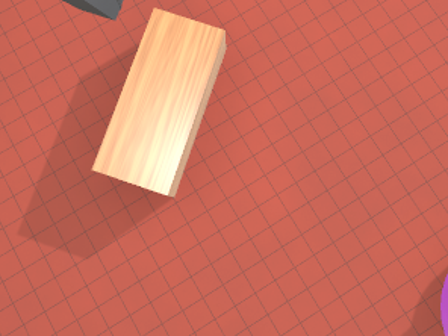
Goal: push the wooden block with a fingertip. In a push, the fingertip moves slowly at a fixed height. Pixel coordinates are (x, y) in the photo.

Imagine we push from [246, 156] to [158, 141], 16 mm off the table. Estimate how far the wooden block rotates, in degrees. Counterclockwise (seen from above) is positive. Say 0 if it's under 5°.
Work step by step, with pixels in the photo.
In the photo, it goes mostly left.
The center of mass is at [164, 104].
The push's line passes below the center of mass.
Pushing left, below the center of mass, turns it clockwise.
Answer: -25
